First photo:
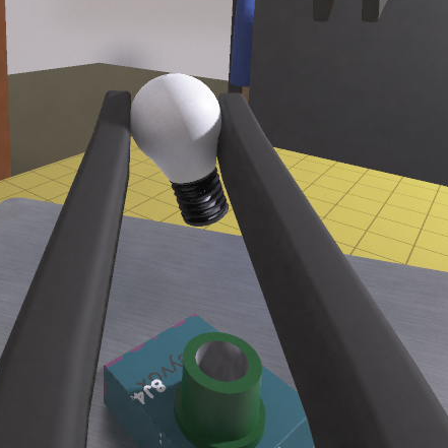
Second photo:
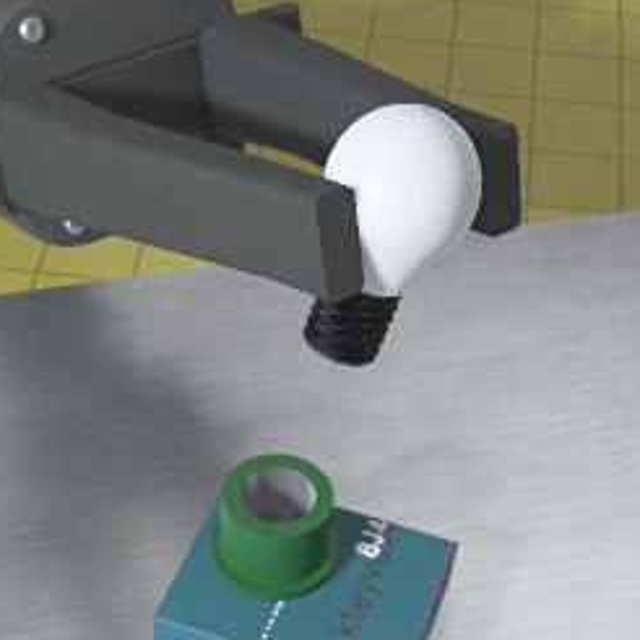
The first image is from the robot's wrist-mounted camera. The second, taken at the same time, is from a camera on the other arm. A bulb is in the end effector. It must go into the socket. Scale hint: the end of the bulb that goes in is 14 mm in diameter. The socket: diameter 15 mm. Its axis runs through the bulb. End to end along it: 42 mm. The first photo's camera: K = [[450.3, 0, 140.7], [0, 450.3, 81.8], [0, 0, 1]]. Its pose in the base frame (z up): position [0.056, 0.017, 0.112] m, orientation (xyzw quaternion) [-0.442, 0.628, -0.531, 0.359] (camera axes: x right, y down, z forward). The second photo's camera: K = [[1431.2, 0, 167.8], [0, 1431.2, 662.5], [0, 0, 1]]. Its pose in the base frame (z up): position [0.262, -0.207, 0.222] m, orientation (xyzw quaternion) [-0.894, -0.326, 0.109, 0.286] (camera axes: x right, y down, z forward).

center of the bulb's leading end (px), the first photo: (205, 213)
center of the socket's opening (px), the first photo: (221, 360)
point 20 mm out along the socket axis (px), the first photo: (225, 297)
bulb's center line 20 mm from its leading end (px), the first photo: (185, 150)
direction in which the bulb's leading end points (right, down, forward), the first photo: [0.31, 0.93, 0.21]
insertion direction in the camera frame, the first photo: [-0.02, 0.98, 0.18]
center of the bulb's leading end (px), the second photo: (339, 345)
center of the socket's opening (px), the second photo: (277, 494)
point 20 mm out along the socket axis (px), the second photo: (283, 422)
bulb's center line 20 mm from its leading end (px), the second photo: (380, 241)
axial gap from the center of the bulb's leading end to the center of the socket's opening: 0.0418 m
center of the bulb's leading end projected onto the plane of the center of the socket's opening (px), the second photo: (320, 507)
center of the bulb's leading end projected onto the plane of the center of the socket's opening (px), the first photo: (199, 341)
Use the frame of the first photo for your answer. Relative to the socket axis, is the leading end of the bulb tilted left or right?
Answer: right
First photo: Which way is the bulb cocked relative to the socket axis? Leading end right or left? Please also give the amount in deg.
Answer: 19° right
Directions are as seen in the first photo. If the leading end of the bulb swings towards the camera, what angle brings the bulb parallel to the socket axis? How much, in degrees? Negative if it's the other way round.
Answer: 6
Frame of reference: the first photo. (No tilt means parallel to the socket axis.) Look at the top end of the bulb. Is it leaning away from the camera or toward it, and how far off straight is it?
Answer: Toward the camera, 6 degrees
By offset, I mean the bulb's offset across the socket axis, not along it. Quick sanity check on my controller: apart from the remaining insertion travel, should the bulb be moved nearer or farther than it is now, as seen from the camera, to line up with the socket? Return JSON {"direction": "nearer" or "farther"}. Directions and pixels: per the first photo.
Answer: {"direction": "nearer"}
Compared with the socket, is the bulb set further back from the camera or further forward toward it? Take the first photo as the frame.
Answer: Further back
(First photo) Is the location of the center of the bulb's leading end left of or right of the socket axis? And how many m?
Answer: 0.0067 m left
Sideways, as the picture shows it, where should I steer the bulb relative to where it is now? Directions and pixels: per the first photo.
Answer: Further right
